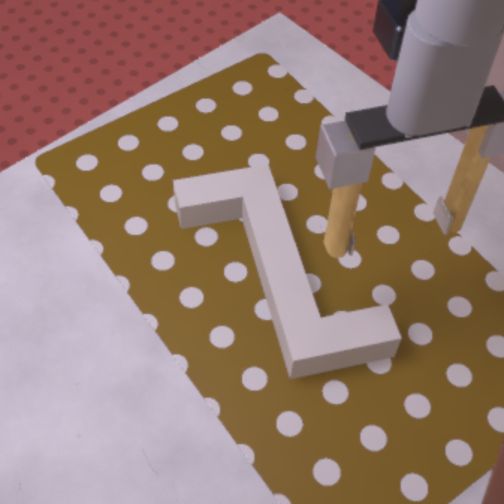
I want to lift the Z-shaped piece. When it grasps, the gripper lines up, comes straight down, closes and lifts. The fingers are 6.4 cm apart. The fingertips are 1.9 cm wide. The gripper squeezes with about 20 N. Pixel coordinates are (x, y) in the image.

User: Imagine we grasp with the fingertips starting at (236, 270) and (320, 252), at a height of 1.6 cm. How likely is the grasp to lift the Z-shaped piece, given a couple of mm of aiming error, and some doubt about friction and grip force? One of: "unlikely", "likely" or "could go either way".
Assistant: likely
